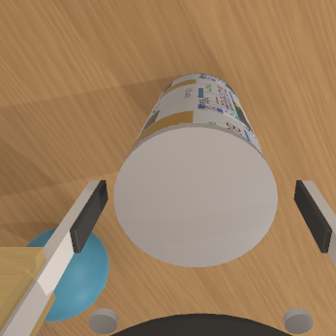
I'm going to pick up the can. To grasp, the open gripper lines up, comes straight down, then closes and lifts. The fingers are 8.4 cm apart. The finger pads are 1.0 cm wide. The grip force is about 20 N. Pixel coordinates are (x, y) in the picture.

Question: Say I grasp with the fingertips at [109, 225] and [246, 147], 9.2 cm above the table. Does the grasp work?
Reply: No.
